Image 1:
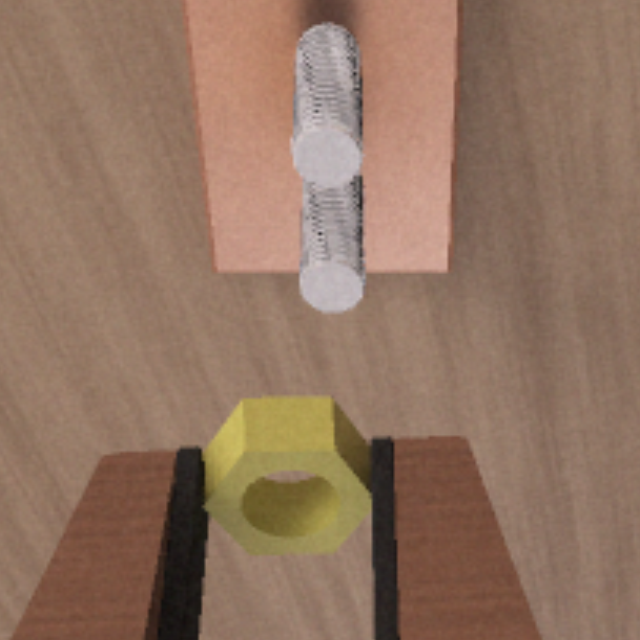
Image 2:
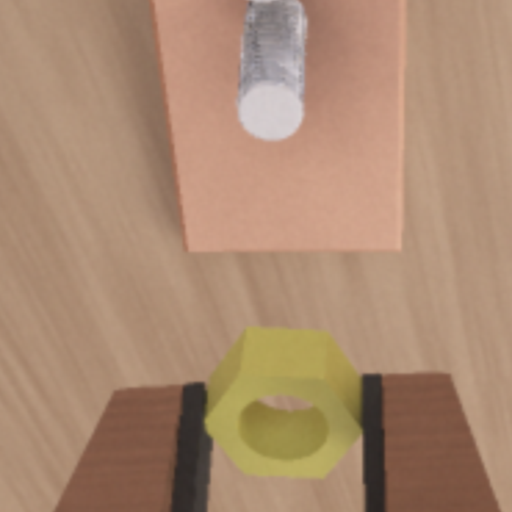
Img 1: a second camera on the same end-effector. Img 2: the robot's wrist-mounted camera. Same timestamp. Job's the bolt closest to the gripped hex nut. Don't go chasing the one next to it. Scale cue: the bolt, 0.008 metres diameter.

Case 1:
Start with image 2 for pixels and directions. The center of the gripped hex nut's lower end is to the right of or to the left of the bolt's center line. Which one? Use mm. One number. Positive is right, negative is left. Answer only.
3.2

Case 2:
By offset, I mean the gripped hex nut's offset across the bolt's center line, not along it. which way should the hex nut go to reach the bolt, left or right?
left

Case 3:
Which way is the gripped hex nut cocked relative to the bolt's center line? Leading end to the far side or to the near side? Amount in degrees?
Far side, 1 deg
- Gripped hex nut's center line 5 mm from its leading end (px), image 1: [290, 489]
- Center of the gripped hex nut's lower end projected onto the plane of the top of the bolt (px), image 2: [296, 111]
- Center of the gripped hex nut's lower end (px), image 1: [288, 448]
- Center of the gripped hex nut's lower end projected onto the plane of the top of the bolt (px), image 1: [298, 159]
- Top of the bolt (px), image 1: [327, 158]
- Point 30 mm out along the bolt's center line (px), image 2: [260, 273]
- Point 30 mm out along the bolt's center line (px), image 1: [326, 330]
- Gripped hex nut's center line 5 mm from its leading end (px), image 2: [284, 414]

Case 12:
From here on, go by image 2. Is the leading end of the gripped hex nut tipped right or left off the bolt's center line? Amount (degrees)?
Right, 3 deg
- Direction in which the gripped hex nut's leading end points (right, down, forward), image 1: [-0.11, -0.76, 0.64]
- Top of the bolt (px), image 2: [269, 113]
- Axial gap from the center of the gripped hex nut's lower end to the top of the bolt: 46.1 mm
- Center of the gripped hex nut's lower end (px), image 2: [288, 378]
